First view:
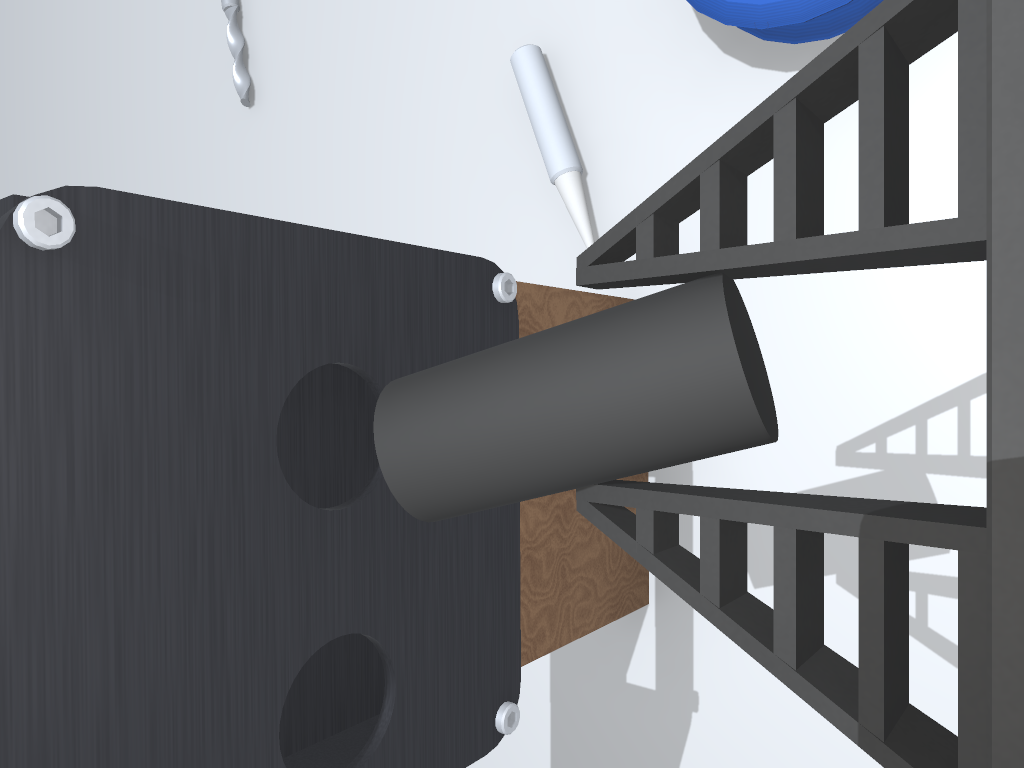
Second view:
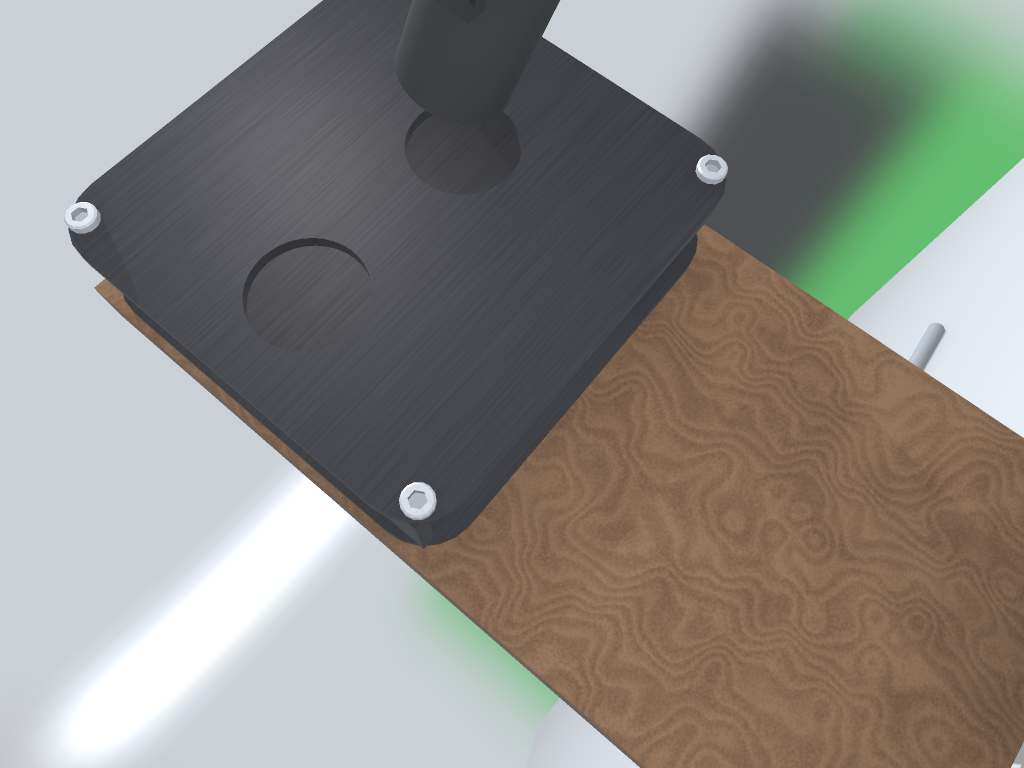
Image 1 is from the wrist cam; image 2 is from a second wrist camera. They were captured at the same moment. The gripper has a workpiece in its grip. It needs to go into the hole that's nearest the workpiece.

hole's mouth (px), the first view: [339, 436]
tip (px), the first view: [419, 448]
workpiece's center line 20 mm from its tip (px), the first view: [542, 414]
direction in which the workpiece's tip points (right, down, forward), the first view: [-0.87, 0.27, 0.41]
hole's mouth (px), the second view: [463, 145]
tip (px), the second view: [453, 77]
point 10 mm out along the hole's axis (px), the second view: [461, 110]
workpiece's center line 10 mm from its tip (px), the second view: [471, 33]
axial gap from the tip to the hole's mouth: 0.0188 m
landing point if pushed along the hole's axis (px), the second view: [457, 146]
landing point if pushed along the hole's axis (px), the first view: [335, 442]
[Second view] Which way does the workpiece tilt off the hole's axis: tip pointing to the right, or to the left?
left
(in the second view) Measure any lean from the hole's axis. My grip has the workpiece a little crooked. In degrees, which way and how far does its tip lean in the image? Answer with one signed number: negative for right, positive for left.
20.1°
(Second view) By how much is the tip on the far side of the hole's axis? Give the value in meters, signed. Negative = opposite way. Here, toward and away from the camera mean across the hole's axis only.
-0.0002
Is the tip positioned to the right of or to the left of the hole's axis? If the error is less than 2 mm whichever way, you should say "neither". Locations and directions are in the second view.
neither
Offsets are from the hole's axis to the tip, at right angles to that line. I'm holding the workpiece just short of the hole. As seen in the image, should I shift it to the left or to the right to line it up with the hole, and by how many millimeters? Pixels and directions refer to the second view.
To the right, 1.2 mm
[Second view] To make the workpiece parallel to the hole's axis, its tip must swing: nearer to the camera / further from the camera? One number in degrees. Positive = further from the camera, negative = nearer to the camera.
2.5
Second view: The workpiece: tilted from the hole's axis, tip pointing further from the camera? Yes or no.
no
